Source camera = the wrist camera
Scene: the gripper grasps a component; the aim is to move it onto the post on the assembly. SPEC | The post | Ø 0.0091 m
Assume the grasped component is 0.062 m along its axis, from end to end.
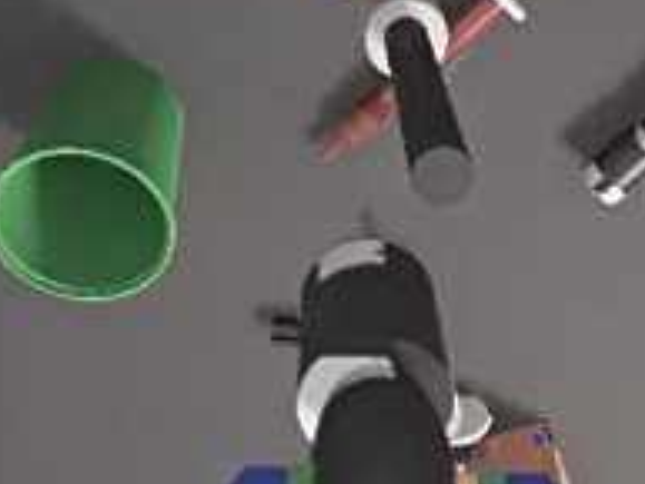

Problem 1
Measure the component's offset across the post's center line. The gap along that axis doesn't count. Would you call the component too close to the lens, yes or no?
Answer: No
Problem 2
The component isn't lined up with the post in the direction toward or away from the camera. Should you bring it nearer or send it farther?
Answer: Nearer
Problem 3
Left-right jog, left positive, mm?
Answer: -12 mm
